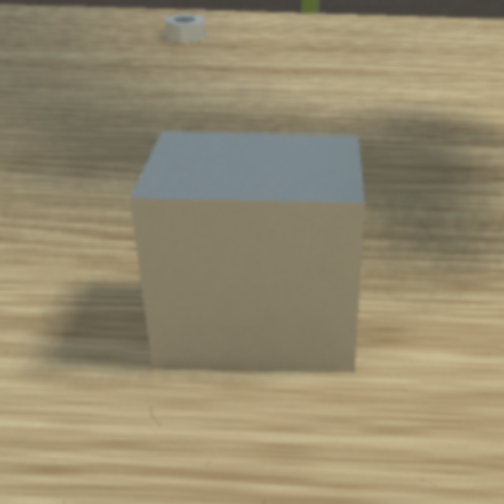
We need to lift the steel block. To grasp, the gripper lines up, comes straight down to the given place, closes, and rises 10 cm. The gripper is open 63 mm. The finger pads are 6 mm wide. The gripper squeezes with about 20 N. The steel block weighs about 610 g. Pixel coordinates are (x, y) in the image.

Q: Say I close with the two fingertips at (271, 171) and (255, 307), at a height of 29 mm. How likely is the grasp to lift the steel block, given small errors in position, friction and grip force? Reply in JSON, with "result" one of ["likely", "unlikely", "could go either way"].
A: {"result": "likely"}
